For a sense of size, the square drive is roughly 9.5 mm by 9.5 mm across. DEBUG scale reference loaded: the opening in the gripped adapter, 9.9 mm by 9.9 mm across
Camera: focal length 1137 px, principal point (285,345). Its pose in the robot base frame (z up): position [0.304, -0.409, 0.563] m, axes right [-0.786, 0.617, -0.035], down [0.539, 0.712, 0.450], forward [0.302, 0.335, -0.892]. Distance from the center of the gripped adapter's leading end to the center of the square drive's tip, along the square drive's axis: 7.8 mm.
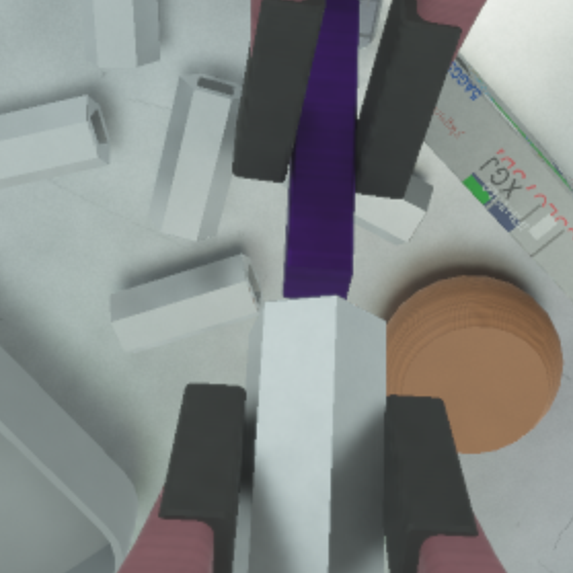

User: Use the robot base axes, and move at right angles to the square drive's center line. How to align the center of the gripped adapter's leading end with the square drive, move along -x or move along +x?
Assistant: +x

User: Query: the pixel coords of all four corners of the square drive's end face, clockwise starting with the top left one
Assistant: (286,265), (353,270), (345,302), (281,297)

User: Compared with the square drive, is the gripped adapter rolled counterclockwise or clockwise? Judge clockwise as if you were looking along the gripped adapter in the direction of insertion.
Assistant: Counterclockwise

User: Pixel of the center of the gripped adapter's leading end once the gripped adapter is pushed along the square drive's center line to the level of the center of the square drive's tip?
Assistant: (318,277)

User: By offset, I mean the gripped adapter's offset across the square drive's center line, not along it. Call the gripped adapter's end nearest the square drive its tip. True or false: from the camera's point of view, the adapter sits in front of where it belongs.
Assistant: True

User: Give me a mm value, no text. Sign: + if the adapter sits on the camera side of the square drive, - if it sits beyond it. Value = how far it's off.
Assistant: 2.2

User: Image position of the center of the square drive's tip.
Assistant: (316,284)

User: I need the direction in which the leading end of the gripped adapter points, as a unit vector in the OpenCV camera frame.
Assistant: [0.05, -0.90, 0.44]

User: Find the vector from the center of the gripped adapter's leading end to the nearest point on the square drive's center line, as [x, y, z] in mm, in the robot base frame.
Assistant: [1.3, 1.2, -1.3]

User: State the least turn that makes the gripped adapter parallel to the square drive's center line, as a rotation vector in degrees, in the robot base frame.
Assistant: [0, 0, 0]

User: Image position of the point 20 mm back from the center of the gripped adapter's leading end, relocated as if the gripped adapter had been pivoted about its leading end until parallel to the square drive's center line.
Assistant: (311,461)
